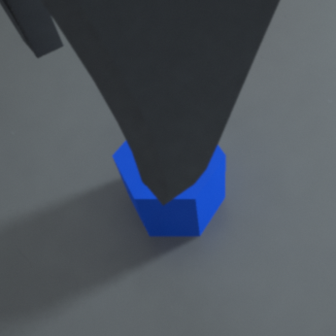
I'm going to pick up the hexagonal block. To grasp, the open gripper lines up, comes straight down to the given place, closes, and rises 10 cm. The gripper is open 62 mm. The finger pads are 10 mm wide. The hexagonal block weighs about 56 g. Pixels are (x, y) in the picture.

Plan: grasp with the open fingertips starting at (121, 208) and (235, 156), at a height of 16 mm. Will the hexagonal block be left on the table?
No
